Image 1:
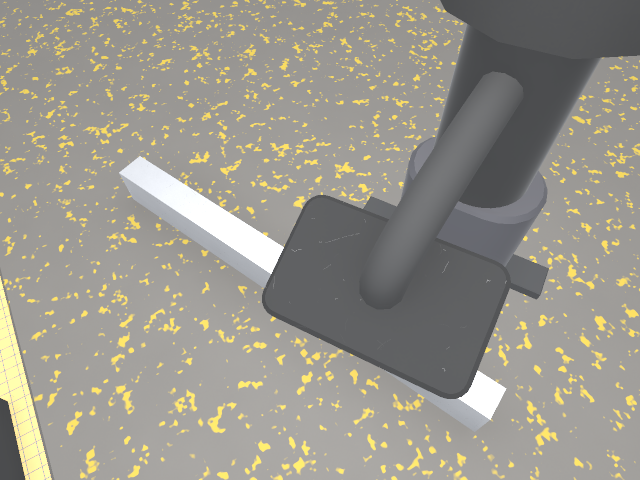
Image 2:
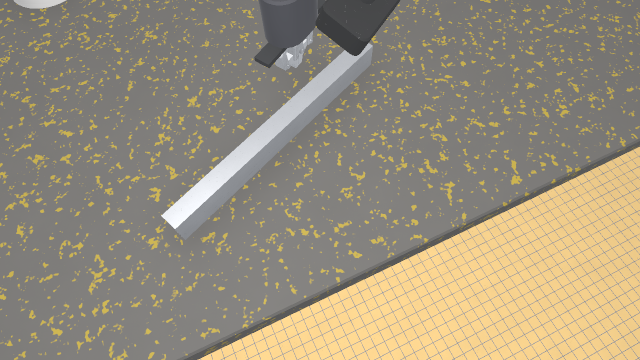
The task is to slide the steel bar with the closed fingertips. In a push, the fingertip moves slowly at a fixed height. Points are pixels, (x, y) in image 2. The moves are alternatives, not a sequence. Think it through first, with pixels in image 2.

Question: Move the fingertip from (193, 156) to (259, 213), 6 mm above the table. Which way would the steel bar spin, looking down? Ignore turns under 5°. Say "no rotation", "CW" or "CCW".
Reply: Center of mass: (279, 130)
Looking along the push, its line passes 72 mm right of the center of mass.
Pushing on the right turns it counterclockwise.
Answer: CCW

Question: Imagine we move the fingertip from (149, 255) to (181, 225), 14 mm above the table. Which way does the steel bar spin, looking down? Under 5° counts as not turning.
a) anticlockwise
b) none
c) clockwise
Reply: Center of mass: (279, 130)
Looking along the push, its line passes 3 mm right of the center of mass.
That leaves almost no lever to turn it.
Answer: b

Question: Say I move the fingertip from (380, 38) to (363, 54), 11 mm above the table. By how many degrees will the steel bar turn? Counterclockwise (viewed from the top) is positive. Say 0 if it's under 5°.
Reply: Center of mass: (279, 130)
The line of the push goes through the center of mass.
That leaves almost no lever to turn it.
Answer: 0
